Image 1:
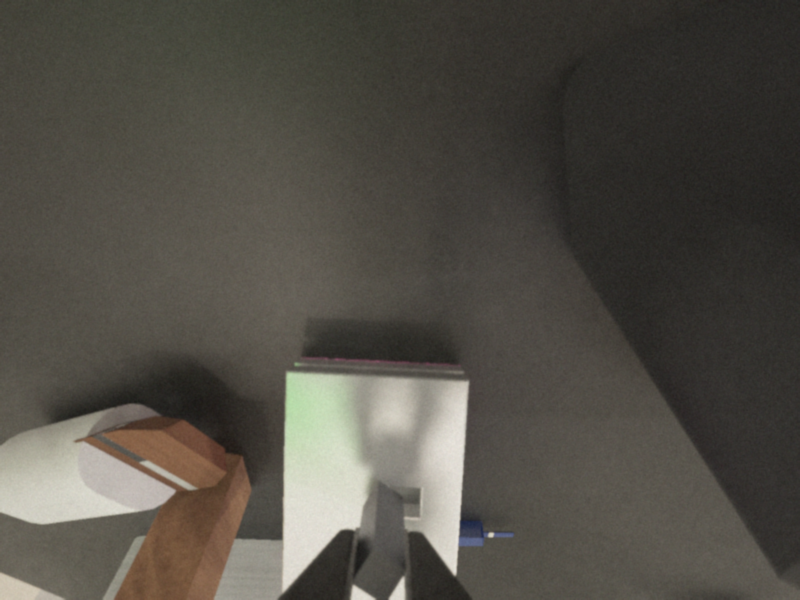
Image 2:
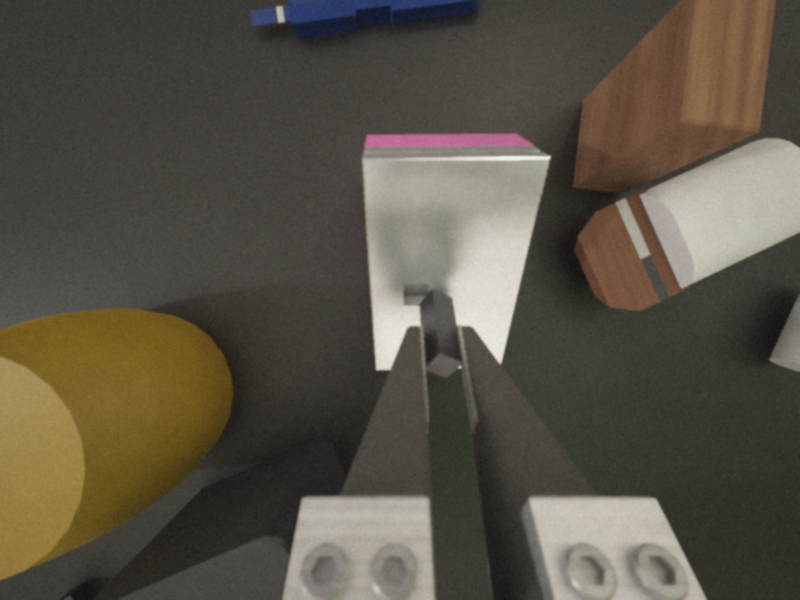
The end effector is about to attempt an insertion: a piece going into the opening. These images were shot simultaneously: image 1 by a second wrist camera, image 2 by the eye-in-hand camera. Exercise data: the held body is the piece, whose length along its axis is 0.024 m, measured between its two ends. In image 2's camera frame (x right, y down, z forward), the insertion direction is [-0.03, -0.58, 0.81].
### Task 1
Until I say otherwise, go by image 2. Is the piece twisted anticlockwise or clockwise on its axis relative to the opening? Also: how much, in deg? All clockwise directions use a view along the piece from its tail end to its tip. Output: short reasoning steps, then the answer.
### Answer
Across its tip, its midline runs from (425, 296) to (445, 305)
Matched to the opening, that would run from (423, 300) to (447, 300)
So it's rolled about 30° clockwise
So: clockwise, 30°
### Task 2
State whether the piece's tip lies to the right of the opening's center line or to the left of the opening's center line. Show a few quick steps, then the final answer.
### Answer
Tip at (435, 300), opening at (417, 295)
Gap along the axis ≈ 1.4 mm
Pushed straight in, it lands at (435, 298)
Its miss has a component of 17.2 px to the right
Scale that way ≈ 3.35 px/mm
Offset = 17.2 / 3.35 = 5.1 mm
So: right
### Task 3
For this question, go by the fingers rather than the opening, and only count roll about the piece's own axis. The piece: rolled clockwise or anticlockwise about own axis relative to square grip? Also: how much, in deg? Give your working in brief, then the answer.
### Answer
Across its tip, its midline runs from (425, 296) to (445, 305)
Square in the fingers, that would run from (423, 300) to (447, 300)
So it's rolled about 30° clockwise
So: clockwise, 30°
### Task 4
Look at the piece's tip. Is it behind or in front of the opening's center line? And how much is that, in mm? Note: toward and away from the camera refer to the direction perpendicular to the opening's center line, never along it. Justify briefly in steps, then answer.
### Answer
Image 2: tip at (435, 300), opening at (417, 295)
Image 1: tip at (383, 500), opening at (404, 502)
Let g be the gap along the axis, d the offset away from image 2's camera, and s the offset to the right in image 2
s ≈ 5.1 mm
In image 2 it looks 2.3 mm out along the axis: 0.58 g + 0.82 d - 0.04 s = 2.3
In image 1 it looks -0.4 mm out along the axis: 0.58 g - 0.81 d + 0.09 s = -0.4
Solving: g = 1.4 mm, d = 2.1 mm
So: behind, 2.1 mm
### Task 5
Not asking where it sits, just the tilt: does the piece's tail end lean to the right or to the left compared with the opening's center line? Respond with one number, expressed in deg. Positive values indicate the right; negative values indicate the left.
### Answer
-2
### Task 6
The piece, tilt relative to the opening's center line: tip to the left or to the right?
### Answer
right
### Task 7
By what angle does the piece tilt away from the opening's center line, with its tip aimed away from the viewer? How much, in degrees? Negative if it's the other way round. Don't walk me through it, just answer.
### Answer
-6
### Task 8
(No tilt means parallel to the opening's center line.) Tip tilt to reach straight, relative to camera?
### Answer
6° away from the camera.
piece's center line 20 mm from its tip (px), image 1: (380, 560)
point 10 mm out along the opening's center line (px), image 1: (404, 533)
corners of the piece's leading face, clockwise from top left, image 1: (378, 480), (403, 496), (387, 521), (362, 505)
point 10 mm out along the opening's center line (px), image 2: (419, 316)
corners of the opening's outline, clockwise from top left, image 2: (403, 284), (431, 283), (430, 306), (403, 306)
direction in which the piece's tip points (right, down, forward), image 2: [0.00, -0.67, 0.74]
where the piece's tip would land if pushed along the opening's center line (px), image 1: (383, 497)
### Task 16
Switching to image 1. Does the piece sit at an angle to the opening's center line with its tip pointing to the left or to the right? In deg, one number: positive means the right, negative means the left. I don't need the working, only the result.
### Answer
-2
